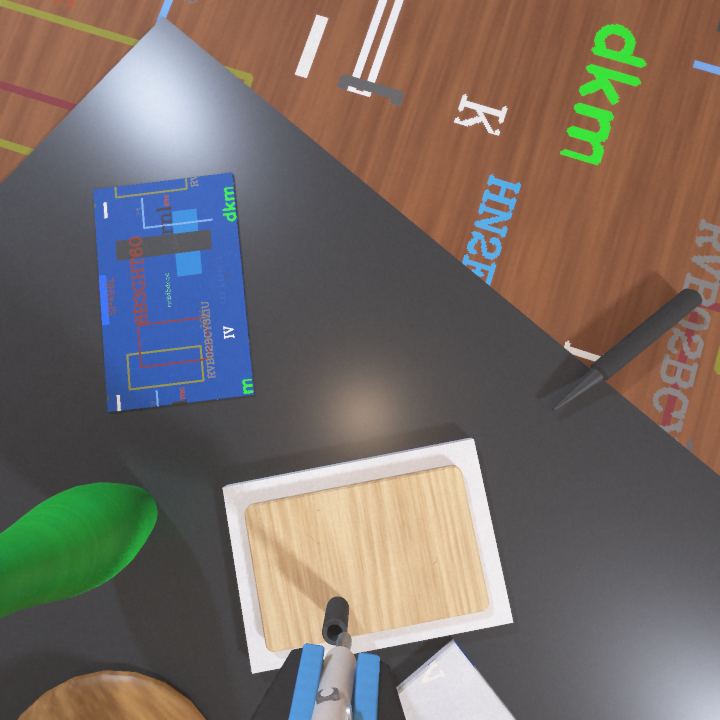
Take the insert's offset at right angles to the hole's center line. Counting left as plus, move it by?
3.2 mm
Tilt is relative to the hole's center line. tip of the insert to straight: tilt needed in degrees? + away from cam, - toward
-5°
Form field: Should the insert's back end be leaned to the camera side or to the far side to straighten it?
The back end should be leaned 5° to the far side.
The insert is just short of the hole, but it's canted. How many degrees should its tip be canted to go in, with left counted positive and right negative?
+3°
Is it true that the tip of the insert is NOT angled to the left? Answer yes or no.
yes
